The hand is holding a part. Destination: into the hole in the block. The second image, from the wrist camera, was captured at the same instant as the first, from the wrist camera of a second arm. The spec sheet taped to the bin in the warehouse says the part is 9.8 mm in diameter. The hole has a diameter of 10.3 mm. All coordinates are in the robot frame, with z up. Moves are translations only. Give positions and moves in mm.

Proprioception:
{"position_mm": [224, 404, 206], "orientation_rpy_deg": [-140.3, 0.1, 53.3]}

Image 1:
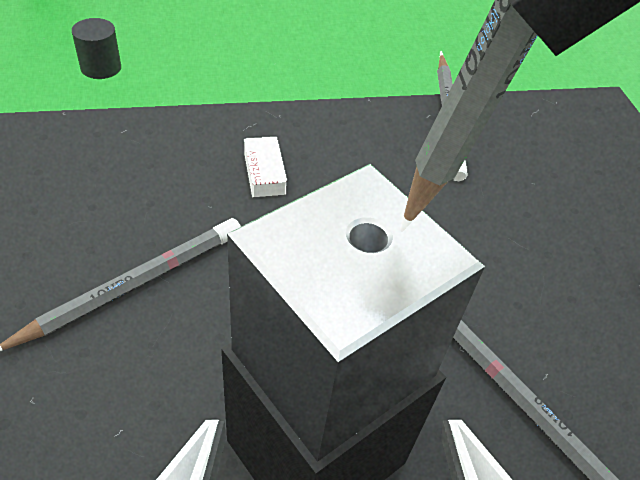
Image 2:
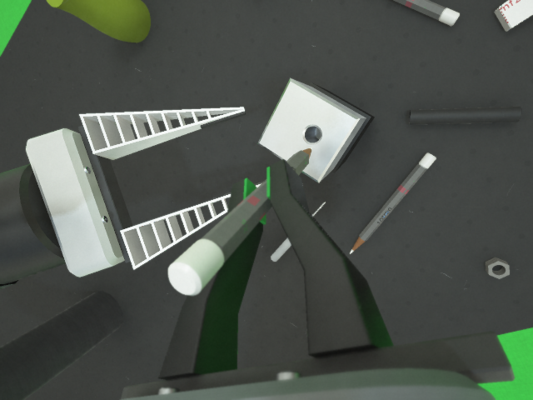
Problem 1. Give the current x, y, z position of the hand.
[224, 404, 206]
